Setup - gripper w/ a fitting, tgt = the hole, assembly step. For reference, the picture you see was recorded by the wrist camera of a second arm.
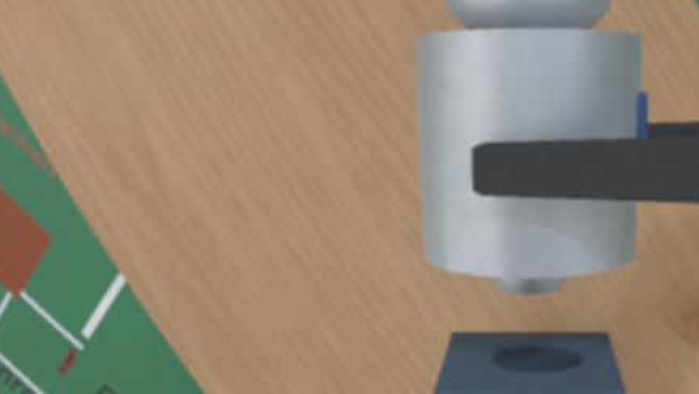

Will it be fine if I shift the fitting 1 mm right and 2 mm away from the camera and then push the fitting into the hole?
Not yet. That move goes the wrong way. Shift the fitting 1 mm right and 2 mm toward the camera. Then slide it straight in.
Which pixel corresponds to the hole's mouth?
[537, 355]
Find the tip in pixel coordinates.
[530, 286]
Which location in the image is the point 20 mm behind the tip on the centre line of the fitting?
[529, 171]
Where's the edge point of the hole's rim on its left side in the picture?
[492, 354]
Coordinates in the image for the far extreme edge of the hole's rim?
[537, 340]
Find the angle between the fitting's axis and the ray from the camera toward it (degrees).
75°
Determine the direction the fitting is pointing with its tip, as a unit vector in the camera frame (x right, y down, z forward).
[0.01, 0.98, 0.20]
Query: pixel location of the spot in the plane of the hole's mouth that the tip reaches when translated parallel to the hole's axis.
[530, 351]
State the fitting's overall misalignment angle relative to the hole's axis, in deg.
1°
